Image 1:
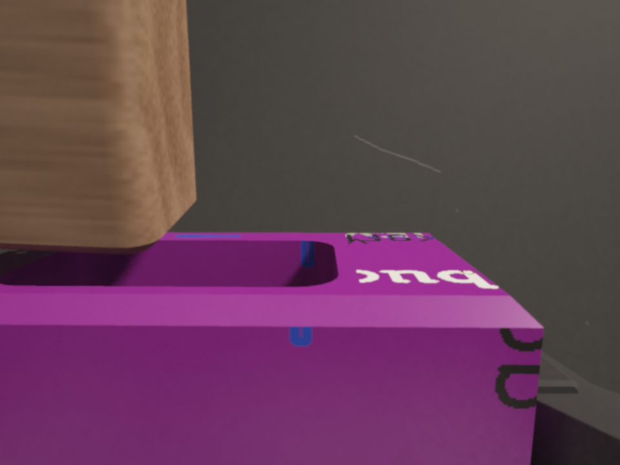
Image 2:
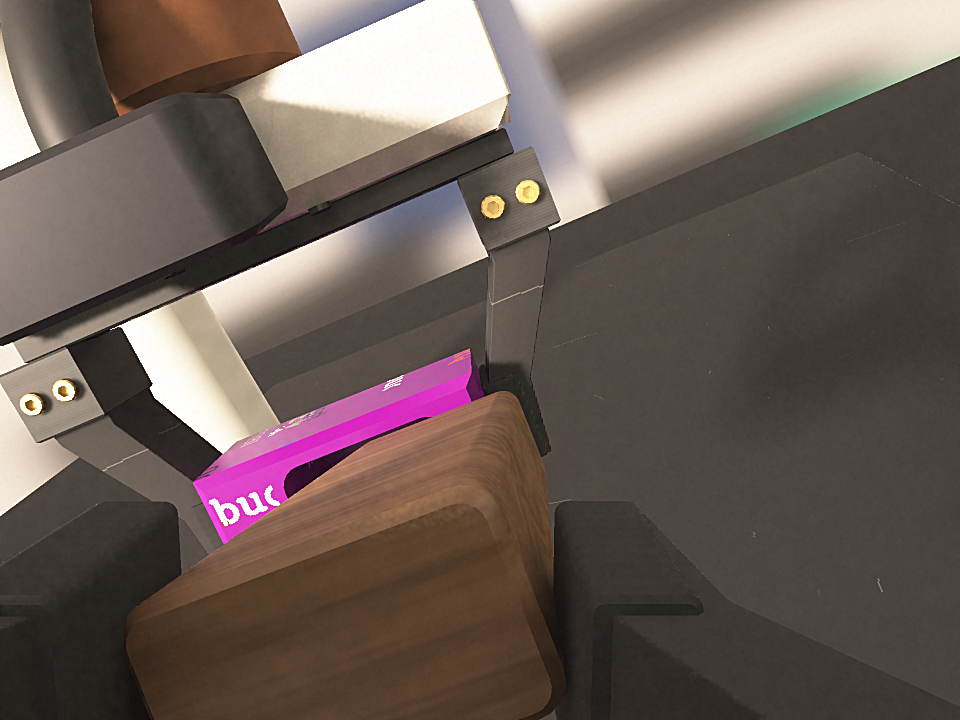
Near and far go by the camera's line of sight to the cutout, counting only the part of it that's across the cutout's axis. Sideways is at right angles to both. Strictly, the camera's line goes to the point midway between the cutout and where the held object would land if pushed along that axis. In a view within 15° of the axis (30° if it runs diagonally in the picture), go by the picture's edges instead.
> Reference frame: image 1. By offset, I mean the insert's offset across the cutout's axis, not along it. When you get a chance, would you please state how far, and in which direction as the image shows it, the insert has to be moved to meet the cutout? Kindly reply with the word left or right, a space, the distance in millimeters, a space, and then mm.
right 16.7 mm

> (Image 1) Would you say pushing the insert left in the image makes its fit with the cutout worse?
Yes

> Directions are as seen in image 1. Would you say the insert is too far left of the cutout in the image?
Yes

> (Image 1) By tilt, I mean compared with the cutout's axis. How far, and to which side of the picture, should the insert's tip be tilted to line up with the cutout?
2° to the left

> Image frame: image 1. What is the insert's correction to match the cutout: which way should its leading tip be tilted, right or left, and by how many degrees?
Left, 2 degrees

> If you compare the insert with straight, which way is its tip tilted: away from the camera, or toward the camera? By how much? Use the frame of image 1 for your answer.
Away from the camera, 10 degrees

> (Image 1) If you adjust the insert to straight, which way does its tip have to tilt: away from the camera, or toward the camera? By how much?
Toward the camera, 10 degrees

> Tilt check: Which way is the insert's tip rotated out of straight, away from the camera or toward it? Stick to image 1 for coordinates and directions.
The tip is rotated 10° away from the camera.
